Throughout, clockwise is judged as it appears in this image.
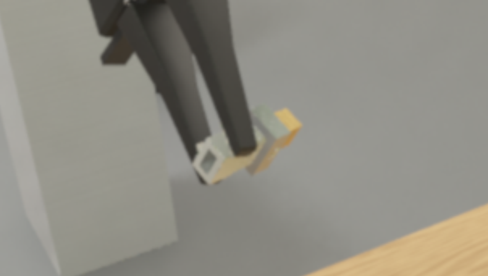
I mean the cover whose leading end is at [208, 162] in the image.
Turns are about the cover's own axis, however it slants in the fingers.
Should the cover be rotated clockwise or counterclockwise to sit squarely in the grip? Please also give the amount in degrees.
clockwise, 12.8 degrees
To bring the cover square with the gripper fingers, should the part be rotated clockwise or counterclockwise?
clockwise
